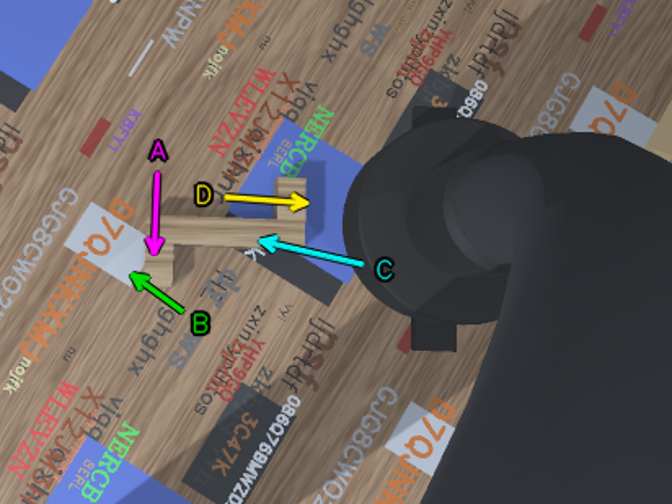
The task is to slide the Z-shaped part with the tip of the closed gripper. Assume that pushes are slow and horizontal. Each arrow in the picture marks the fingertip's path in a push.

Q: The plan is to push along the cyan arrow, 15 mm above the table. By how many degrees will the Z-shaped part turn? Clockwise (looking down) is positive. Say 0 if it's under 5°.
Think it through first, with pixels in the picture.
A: The push goes from [361, 264] to [261, 241].
In the picture, it goes mostly left.
The center of mass is at [224, 233].
The push's line passes through the center of mass.
Pushing left, through the center of mass, slides it with almost no turn.
Answer: 0
